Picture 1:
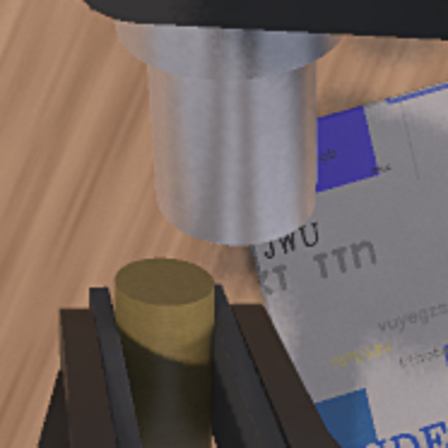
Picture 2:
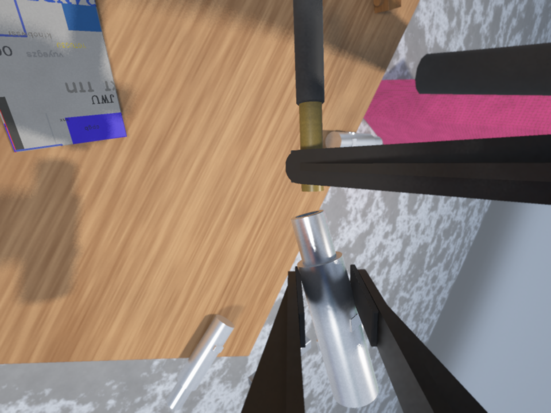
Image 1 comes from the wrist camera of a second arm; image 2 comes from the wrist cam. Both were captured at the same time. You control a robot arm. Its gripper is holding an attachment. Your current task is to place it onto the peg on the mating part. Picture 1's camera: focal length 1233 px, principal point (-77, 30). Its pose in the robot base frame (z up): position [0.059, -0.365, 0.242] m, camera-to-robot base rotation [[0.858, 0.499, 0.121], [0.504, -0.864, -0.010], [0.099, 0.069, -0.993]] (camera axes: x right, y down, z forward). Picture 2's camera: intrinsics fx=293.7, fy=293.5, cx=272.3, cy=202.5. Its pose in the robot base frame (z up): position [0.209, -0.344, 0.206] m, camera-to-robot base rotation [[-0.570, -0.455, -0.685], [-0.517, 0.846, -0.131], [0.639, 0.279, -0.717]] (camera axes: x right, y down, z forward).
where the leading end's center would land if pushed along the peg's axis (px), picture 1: (232, 285)
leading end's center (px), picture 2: (307, 214)
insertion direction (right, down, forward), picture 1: [0.05, 0.95, 0.29]
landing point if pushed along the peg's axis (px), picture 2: (306, 192)
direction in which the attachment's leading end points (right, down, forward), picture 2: [-0.27, -0.96, -0.04]
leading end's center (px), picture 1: (235, 197)
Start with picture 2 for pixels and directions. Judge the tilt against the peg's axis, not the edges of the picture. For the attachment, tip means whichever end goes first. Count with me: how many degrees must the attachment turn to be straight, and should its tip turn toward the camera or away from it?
3 degrees, toward the camera.
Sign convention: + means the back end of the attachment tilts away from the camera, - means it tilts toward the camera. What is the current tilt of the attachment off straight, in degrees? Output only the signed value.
-3
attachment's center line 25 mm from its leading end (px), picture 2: (321, 268)
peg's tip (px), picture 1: (164, 280)
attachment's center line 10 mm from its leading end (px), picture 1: (232, 115)
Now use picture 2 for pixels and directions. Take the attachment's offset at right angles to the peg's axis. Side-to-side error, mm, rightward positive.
-3 mm
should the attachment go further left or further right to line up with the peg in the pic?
further right
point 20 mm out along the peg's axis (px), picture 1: (165, 100)
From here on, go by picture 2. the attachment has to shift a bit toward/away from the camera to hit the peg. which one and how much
away, 6 mm
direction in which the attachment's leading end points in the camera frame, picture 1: [0.15, 0.86, 0.49]
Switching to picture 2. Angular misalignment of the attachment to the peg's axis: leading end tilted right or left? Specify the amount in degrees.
14° left
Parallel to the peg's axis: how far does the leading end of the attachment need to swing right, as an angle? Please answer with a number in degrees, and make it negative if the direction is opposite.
+14
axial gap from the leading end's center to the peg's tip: 10 mm
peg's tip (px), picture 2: (312, 190)
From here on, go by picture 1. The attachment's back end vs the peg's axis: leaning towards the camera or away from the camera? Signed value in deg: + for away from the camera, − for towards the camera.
-13
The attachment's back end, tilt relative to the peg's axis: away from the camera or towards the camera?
towards
